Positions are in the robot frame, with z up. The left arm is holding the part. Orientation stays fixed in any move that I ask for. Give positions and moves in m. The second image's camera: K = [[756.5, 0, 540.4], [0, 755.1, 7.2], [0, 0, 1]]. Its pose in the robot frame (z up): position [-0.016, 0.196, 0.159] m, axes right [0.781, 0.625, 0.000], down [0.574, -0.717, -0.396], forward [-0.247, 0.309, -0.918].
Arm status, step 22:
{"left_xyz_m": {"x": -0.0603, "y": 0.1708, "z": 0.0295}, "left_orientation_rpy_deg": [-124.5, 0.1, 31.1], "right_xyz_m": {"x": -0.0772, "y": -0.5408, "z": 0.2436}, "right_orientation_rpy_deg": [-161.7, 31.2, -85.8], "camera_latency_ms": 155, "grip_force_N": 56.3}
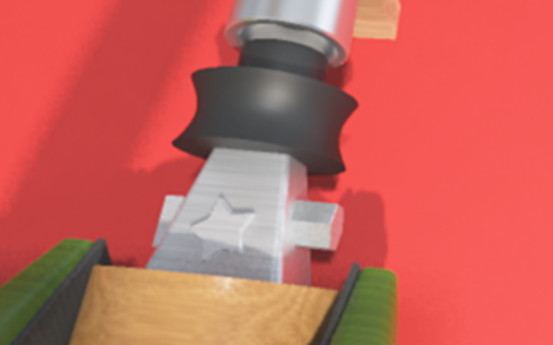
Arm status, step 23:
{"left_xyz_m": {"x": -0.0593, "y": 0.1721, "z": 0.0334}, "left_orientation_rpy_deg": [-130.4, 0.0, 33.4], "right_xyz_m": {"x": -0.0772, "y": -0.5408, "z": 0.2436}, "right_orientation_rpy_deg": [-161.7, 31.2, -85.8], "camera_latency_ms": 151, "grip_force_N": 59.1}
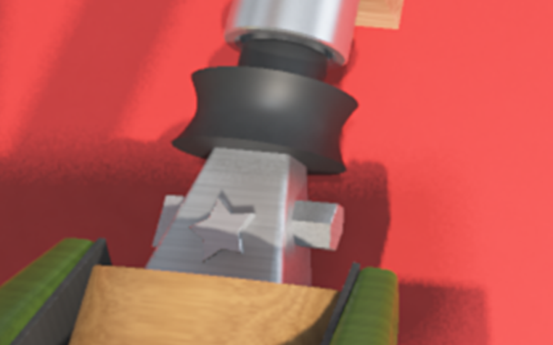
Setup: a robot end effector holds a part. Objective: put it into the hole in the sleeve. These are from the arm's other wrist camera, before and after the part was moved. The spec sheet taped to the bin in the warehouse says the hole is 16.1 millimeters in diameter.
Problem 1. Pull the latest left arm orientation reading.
[-130.4, 0.0, 33.4]
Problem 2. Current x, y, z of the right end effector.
{"x": -0.0772, "y": -0.5408, "z": 0.2436}
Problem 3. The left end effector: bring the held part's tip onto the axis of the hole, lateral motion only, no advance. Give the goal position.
{"x": -0.0593, "y": 0.1721, "z": 0.0339}
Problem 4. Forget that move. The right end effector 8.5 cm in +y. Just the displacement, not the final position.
{"x": 0.0000, "y": 0.0850, "z": 0.0000}
